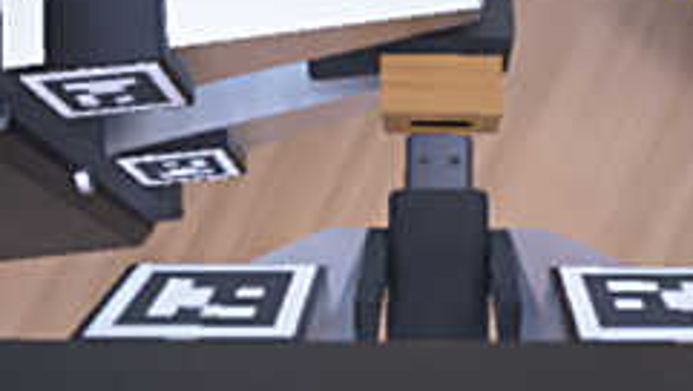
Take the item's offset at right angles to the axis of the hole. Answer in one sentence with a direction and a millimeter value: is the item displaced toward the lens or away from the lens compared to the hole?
It is displaced 13.3 mm toward the lens.
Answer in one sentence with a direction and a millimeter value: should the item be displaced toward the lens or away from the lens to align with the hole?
It should be displaced 13.3 mm away from the lens.
